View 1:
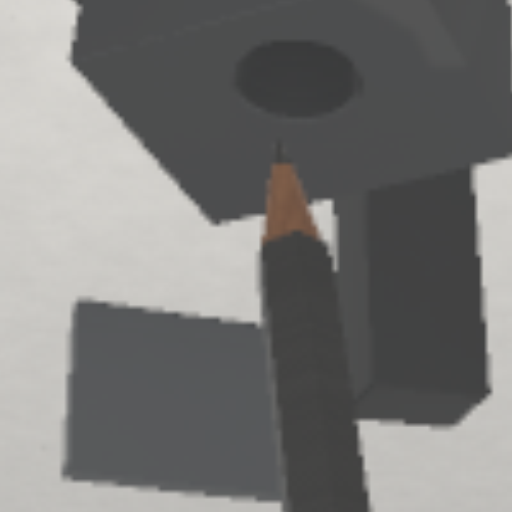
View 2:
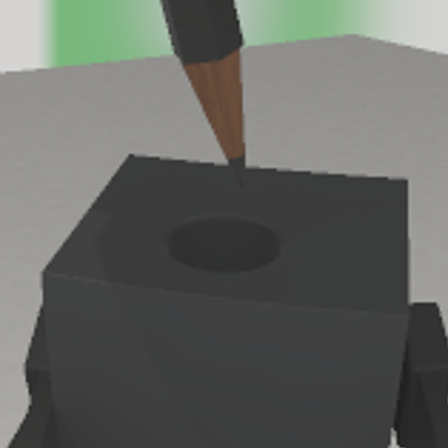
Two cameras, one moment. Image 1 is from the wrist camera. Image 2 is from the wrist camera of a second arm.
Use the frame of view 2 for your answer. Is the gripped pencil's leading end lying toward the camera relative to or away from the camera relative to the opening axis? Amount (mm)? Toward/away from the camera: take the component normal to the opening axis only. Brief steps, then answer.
View 2: leading end at [242, 184], opening at [224, 240]
View 1: leading end at [279, 144], opening at [296, 82]
Let g be the gap along the axis, d the offset away from view 2's camera, and s the offset to the right in view 2
s ≈ 2.4 mm
In view 2 it looks 7.9 mm out along the axis: 0.87 g + 0.49 d - 0.01 s = 7.9
In view 1 it looks -1.8 mm across the axis (right is positive): 0.59 d - 0.8 s = -1.8
Solving: g = 9.0 mm, d = 0.2 mm
=> away, 0.2 mm

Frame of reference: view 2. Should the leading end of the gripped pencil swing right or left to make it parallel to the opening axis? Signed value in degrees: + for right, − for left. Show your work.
Leading end at [242, 184]
20 mm back along its center line: [210, 55]
If it were straight, that would be at [246, 46]
The difference has a component of 35.9 px left
At about 7.7 px/mm, that's 35.9 / 7.7 = 4.7 mm
Its back end leans asin(4.7 / 20) = 14° that way, so its leading end points right
=> -14
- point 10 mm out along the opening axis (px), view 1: [293, 144]
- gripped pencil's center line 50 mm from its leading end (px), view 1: [318, 450]
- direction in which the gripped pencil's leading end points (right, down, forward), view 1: [-0.12, -0.58, 0.81]
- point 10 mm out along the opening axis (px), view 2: [225, 178]
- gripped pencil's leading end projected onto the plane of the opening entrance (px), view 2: [241, 240]
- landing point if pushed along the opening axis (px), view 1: [282, 89]
